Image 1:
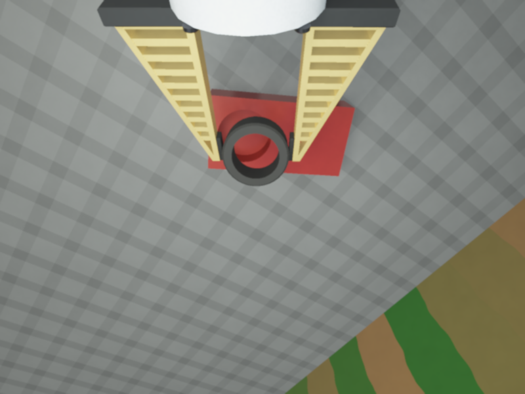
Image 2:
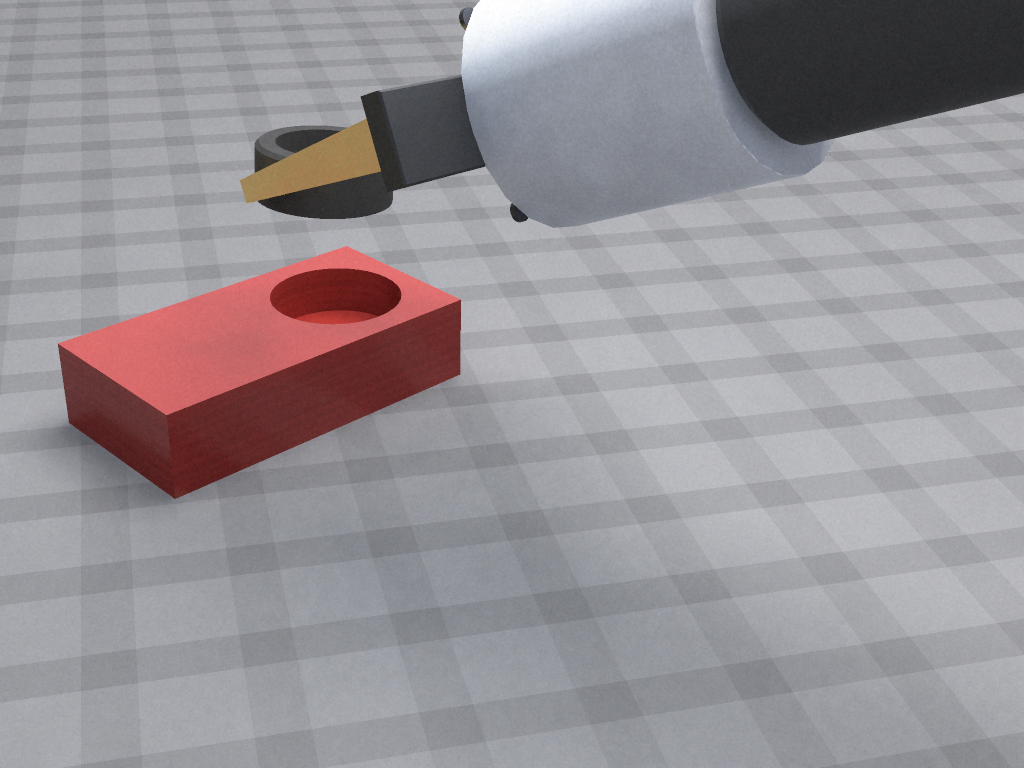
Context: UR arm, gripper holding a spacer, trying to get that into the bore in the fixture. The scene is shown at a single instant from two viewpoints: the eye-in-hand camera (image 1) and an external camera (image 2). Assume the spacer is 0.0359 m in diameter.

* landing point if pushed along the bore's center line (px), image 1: (254, 131)
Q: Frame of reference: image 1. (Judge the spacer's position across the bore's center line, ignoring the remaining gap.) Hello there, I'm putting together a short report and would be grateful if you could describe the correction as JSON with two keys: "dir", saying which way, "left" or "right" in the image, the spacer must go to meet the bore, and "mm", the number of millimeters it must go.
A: {"dir": "left", "mm": 7}
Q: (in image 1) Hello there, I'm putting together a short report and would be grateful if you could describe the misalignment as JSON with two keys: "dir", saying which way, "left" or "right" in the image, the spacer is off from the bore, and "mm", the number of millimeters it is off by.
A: {"dir": "right", "mm": 7}
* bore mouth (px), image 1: (244, 136)
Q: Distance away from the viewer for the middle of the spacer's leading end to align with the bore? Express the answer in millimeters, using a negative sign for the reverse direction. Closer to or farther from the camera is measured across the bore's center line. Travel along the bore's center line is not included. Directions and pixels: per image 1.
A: +3
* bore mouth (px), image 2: (335, 295)
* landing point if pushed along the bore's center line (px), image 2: (328, 306)
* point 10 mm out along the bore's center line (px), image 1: (244, 141)
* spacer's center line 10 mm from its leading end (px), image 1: (255, 154)
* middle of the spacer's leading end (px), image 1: (256, 147)
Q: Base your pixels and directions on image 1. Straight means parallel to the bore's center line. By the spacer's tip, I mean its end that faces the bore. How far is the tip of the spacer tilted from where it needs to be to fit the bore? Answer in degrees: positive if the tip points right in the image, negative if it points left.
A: +5°
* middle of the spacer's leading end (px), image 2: (323, 196)
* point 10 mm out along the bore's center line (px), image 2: (334, 261)
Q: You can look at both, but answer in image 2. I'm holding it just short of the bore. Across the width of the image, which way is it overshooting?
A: To the left.
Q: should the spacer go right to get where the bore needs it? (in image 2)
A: yes
